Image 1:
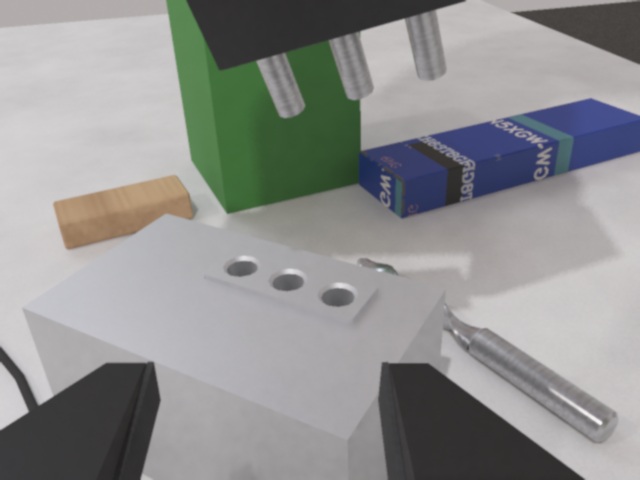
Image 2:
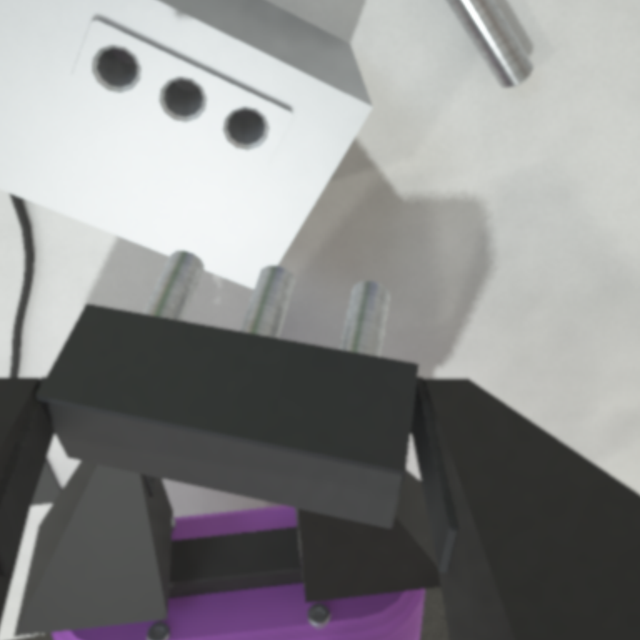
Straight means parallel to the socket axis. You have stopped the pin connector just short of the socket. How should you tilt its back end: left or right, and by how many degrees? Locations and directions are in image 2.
Right, 12°

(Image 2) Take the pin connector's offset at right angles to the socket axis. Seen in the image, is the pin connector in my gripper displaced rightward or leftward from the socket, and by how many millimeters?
Rightward, 16 mm

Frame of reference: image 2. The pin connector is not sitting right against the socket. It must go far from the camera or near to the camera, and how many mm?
Near to the camera, by 5 mm.

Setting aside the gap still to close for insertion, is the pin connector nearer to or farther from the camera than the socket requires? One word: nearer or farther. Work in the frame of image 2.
farther

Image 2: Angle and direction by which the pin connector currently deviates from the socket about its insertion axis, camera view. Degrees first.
26° counterclockwise

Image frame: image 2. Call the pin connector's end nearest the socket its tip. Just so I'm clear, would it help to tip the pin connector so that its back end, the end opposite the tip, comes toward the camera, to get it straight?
Yes
